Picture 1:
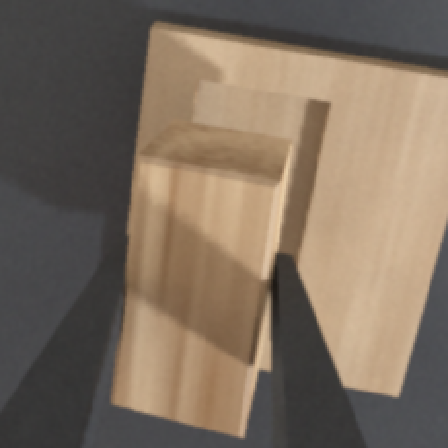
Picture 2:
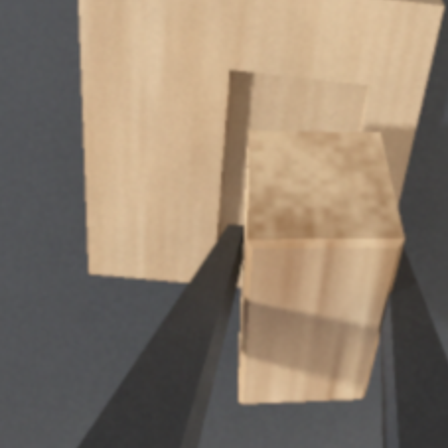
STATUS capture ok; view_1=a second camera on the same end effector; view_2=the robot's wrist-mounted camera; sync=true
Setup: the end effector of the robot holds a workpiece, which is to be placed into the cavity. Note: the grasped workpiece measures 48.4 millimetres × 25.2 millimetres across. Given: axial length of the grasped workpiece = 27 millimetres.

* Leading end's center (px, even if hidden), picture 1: (219, 235)
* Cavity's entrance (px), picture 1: (245, 196)
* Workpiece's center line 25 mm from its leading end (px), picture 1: (192, 295)
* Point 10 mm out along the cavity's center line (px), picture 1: (242, 219)
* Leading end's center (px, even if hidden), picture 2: (304, 213)
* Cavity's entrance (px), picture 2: (287, 176)
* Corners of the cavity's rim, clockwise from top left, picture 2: (229, 69), (370, 85), (336, 267), (215, 255)
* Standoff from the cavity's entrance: 14.4 mm
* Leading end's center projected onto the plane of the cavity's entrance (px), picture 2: (306, 170)
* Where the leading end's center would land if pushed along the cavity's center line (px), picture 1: (226, 202)
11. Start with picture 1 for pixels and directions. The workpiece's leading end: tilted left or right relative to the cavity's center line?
Right
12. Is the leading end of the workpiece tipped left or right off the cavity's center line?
Right
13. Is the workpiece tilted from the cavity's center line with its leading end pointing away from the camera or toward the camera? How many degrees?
Away, 7 degrees
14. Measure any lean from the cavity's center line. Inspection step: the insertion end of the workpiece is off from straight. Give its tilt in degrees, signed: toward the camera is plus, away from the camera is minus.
-7°
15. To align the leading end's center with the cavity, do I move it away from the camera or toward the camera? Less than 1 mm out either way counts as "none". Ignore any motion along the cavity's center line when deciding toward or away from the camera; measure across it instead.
Toward
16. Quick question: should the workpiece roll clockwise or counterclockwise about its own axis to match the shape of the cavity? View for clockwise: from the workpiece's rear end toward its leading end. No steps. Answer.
Clockwise
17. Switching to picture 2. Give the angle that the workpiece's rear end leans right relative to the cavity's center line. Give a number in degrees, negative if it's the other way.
5
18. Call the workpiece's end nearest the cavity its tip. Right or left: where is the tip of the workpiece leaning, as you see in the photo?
left
